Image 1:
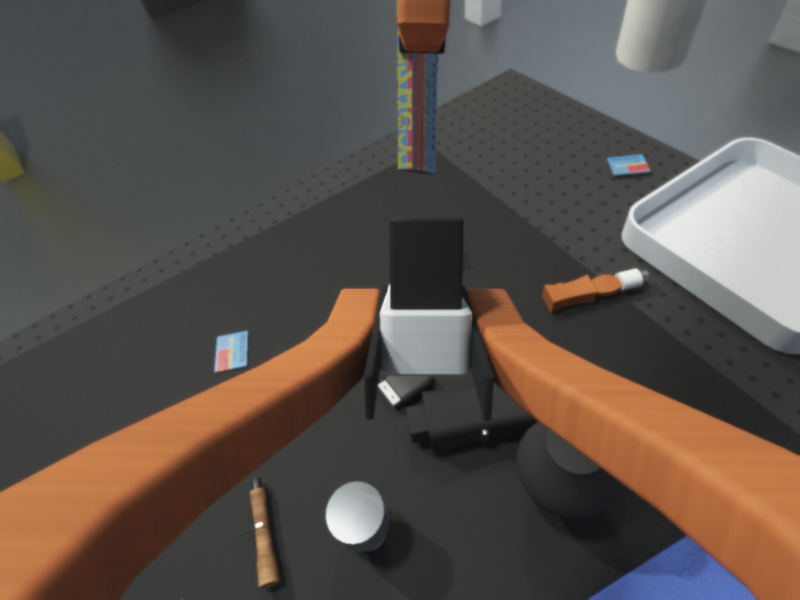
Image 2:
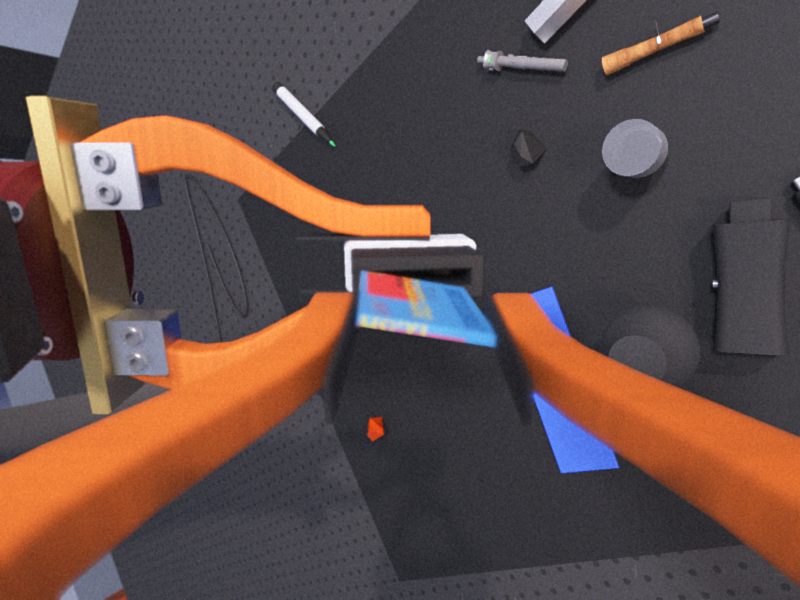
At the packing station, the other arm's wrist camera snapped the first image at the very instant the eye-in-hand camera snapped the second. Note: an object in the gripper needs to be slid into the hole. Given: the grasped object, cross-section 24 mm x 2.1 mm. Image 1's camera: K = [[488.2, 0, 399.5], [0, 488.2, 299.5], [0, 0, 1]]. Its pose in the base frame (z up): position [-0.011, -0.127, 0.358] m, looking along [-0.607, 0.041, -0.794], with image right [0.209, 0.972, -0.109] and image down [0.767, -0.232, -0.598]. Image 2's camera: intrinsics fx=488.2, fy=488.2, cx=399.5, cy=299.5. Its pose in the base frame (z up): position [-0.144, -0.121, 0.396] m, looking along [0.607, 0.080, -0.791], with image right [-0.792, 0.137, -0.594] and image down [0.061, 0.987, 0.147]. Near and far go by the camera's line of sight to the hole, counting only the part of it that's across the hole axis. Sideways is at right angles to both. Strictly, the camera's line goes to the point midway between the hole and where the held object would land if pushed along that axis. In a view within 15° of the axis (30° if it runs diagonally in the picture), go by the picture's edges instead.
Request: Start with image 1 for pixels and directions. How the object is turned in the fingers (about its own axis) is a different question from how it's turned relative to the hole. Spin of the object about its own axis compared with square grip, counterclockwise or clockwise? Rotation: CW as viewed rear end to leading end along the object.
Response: Clockwise

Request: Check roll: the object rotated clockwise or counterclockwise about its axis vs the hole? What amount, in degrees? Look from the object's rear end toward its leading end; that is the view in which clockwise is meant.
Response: Clockwise, 11°

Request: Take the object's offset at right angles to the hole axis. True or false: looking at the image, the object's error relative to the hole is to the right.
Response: False

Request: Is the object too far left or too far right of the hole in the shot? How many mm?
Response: Left, 1 mm

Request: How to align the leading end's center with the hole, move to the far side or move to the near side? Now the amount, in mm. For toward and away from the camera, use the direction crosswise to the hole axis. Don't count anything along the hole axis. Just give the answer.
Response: Far side, 3 mm

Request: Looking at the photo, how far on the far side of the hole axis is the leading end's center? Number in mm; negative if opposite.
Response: -3

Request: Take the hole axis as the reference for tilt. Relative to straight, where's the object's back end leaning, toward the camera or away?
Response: It's leaning toward the camera.

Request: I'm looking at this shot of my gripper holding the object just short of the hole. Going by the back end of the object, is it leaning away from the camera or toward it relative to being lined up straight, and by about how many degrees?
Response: Toward the camera, 3°
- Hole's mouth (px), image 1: [424, 217]
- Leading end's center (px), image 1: [419, 172]
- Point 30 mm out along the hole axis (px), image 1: [425, 38]
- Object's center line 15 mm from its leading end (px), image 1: [419, 79]
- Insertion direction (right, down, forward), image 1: [0.00, 0.98, 0.17]
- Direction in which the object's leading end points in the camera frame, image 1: [0.00, 0.97, 0.22]
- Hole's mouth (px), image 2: [419, 278]
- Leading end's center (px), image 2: [412, 283]
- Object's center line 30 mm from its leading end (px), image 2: [427, 327]
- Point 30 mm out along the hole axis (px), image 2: [443, 317]
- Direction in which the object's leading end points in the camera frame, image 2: [-0.06, -0.28, 0.96]
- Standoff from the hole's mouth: 8 mm
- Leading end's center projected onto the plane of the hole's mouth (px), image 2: [408, 275]
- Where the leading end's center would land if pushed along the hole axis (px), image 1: [419, 217]
